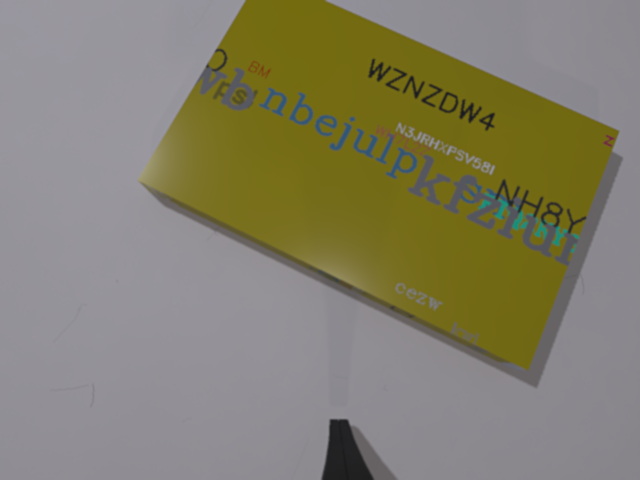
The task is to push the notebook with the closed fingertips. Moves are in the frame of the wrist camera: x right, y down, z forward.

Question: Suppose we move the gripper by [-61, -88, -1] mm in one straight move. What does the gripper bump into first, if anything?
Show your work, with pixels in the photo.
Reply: Path of the gripper's tip: [338, 424] to [148, 147]
Height above the table: 5 mm to 22 mm
Nothing is in the way.
Answer: Nothing
